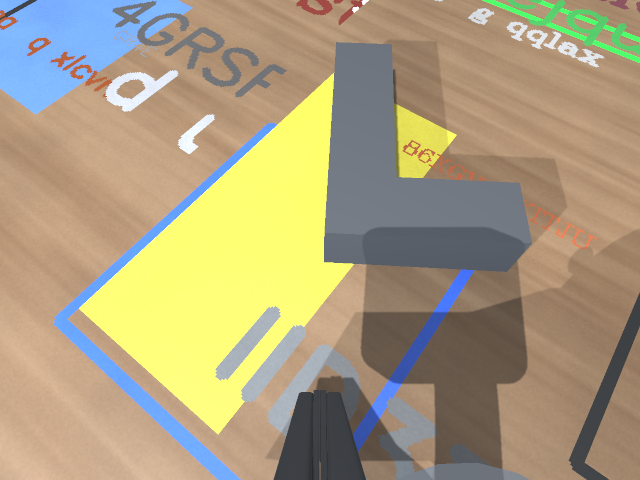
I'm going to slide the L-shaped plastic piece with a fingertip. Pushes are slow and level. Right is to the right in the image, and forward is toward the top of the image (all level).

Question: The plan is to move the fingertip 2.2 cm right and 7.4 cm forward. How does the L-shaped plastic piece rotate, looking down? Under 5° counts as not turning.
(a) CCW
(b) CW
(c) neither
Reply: c
